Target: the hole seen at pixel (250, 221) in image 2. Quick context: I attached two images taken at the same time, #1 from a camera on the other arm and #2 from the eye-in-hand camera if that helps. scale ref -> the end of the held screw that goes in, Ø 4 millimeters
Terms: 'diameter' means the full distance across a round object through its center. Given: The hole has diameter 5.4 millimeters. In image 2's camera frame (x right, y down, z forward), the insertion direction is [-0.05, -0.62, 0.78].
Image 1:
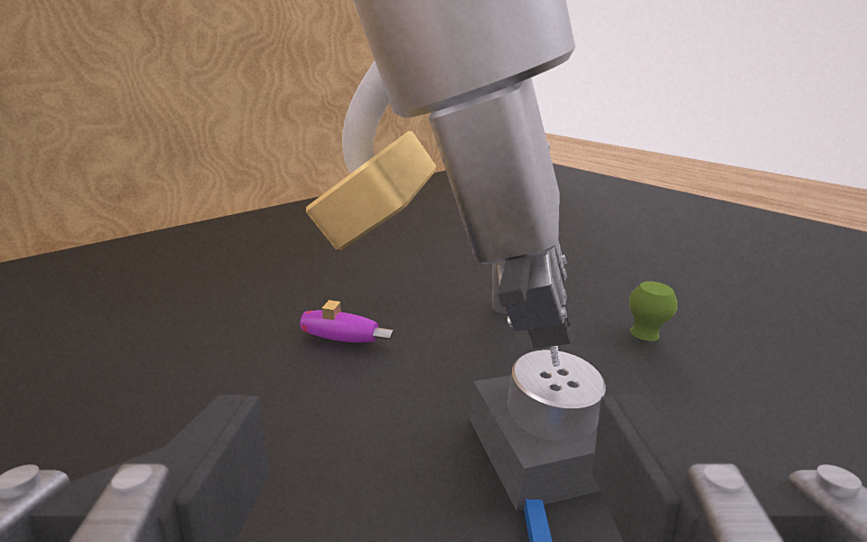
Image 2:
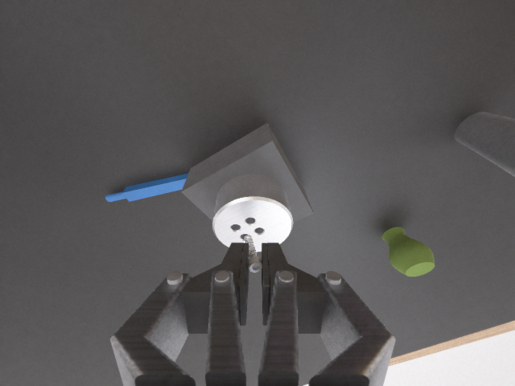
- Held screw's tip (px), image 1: [556, 365]
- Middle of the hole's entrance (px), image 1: [545, 374]
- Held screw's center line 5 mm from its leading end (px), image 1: [554, 356]
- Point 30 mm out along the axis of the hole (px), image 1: [554, 323]
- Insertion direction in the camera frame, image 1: [-0.05, 0.90, 0.43]
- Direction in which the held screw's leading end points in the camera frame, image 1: [0.19, 0.95, 0.24]
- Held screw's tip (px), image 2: [248, 237]
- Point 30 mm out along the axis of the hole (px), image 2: [252, 272]
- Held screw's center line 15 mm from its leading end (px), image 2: [253, 256]
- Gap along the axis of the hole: 7.7 mm
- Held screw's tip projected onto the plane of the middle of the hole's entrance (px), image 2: [247, 226]
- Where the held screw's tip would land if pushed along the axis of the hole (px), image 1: [553, 377]
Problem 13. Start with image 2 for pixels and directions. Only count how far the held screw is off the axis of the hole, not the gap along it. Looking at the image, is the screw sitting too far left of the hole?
Yes
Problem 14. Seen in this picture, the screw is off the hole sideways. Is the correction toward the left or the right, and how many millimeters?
Toward the right, 1.5 mm
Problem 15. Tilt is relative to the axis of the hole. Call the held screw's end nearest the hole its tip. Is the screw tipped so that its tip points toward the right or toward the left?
Its tip points toward the left.
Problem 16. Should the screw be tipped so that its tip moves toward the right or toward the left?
Its tip should move toward the right.
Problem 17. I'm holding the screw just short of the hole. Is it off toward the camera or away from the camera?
It's off away from the camera.
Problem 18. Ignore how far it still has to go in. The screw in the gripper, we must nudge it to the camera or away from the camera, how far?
To the camera, 4.2 mm.
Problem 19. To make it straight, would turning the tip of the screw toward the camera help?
Yes
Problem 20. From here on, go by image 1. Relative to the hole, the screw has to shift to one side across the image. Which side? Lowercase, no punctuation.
left
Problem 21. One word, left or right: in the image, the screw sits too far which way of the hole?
right
